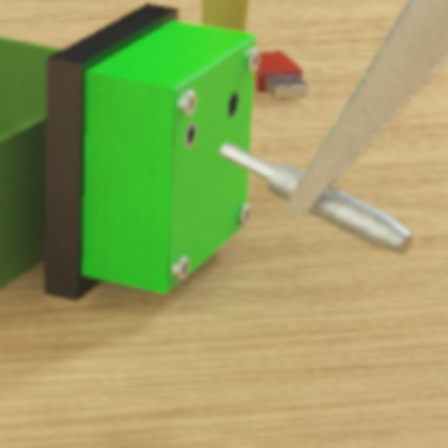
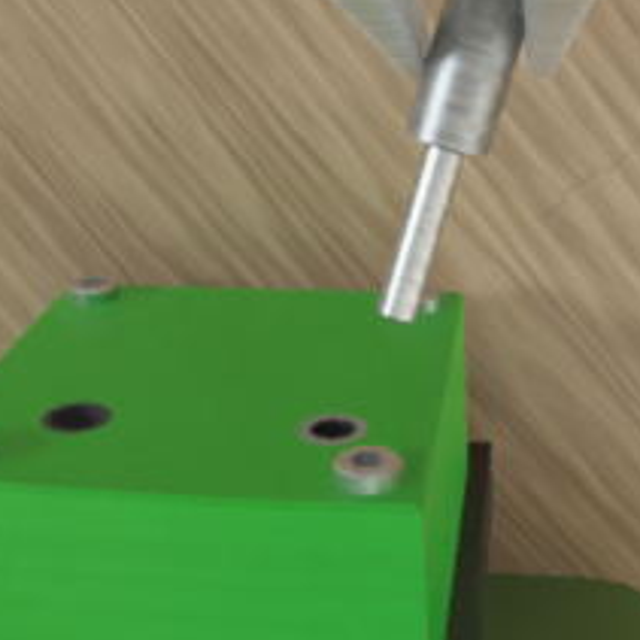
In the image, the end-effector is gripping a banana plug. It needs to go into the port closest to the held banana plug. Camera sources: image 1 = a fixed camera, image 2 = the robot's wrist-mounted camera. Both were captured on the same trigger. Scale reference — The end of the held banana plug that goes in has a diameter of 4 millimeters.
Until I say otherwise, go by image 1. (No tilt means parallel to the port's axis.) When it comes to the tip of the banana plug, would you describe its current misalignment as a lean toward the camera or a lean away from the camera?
Away
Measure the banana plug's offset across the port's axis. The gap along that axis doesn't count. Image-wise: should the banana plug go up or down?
Up
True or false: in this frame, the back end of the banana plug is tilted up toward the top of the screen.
False
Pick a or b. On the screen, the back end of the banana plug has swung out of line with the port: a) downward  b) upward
a
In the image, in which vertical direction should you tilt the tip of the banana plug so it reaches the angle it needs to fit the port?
Down
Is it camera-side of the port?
Yes.
